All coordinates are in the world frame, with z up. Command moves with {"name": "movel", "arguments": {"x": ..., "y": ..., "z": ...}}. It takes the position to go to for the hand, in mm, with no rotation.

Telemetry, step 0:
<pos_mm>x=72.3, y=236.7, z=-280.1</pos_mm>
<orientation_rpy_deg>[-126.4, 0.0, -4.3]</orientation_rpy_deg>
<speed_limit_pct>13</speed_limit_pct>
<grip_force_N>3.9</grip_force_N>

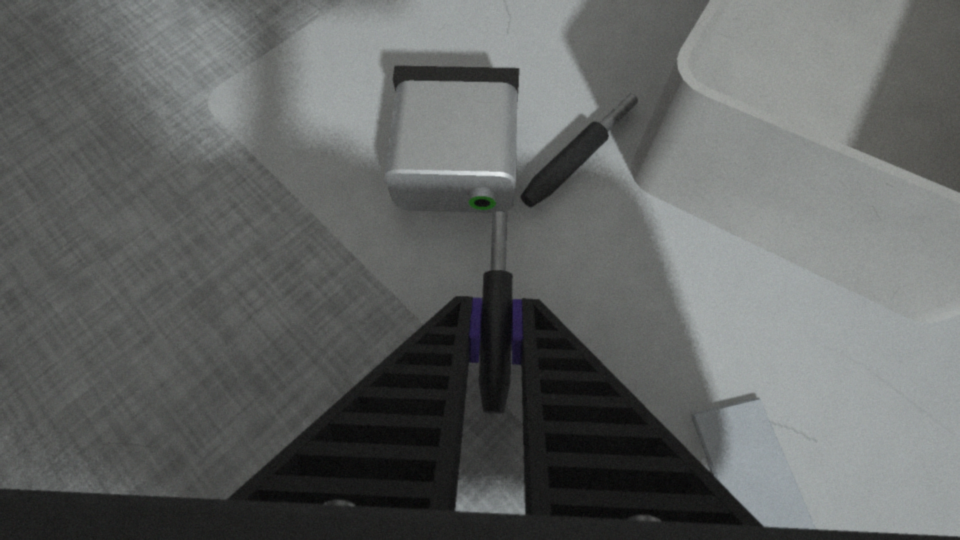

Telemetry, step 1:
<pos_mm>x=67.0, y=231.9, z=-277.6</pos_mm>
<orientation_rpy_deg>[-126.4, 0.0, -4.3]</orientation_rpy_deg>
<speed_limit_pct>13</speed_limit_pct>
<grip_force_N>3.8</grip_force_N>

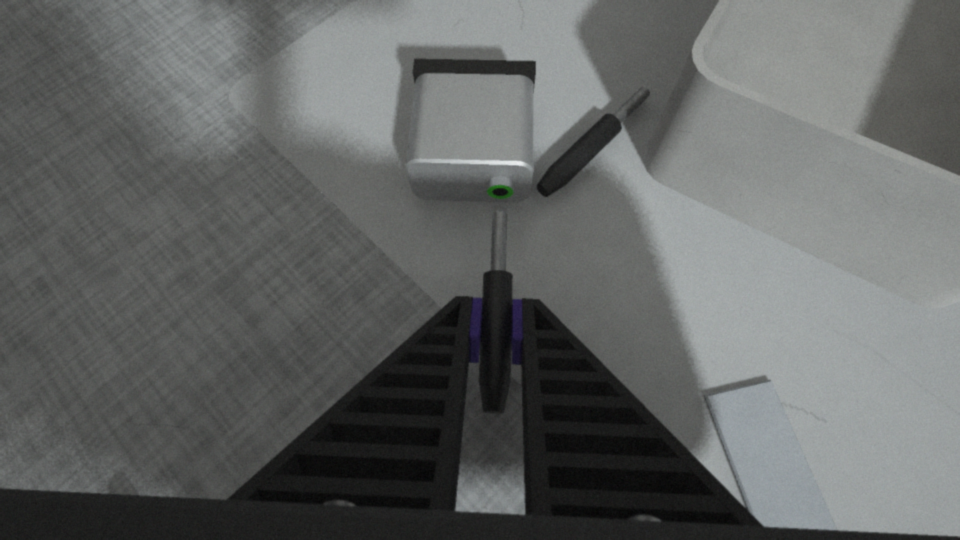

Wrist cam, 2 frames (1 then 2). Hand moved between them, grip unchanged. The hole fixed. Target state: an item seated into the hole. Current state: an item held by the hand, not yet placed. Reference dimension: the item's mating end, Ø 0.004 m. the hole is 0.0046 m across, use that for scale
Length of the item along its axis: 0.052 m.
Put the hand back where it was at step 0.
{"name": "movel", "arguments": {"x": 72.3, "y": 236.7, "z": -280.1}}
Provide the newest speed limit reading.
13%
